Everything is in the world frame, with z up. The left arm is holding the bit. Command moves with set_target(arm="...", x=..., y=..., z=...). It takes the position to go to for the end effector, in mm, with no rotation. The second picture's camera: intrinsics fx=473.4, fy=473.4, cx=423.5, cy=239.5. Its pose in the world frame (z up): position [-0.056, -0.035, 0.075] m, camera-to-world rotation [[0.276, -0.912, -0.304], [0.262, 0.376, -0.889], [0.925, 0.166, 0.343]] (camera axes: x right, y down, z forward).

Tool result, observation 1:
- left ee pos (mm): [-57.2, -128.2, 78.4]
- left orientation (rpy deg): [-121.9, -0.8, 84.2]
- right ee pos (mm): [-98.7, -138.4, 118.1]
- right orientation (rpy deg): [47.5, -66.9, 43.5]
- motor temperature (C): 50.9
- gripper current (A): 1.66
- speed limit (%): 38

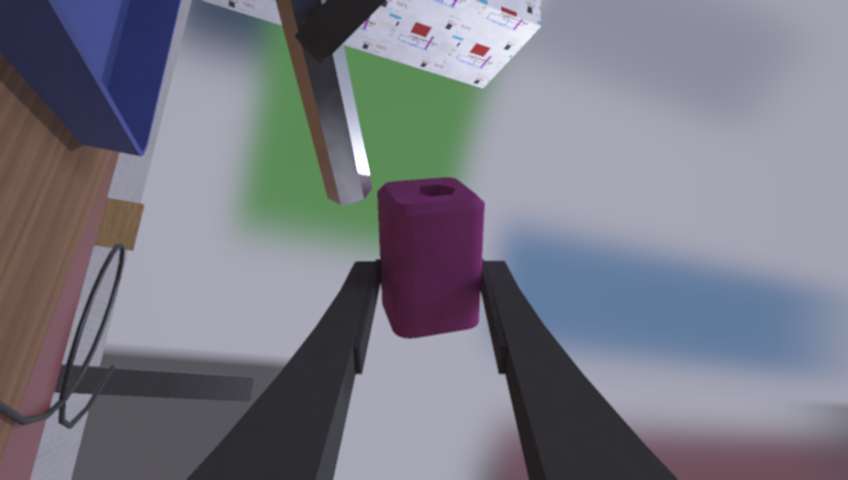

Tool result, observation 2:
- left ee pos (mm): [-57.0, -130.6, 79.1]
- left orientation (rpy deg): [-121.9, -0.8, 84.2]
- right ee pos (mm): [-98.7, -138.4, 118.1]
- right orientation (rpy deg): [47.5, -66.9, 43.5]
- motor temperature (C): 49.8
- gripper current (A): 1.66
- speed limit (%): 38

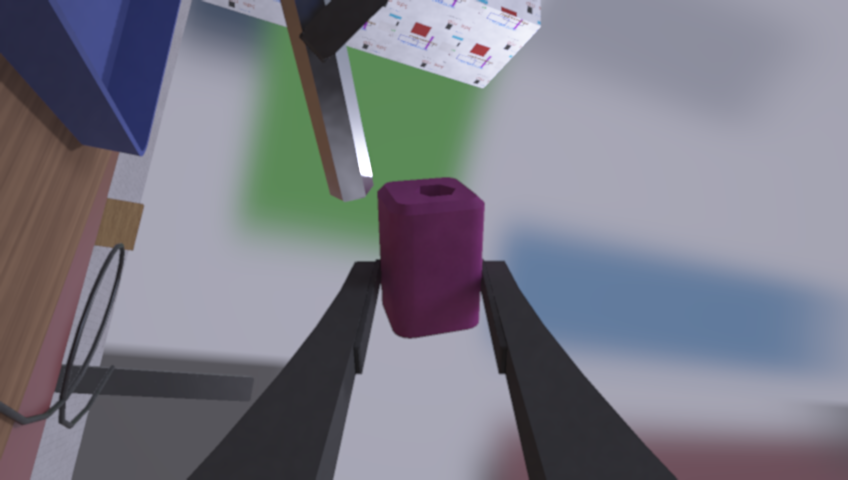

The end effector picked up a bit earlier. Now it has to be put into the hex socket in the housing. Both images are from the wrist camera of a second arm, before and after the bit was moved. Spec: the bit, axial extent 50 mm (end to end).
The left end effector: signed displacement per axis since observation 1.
[0.2, -2.4, 0.7]
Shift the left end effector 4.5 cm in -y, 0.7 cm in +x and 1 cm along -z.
set_target(arm="left", x=-50.0, y=-175.6, z=69.1)
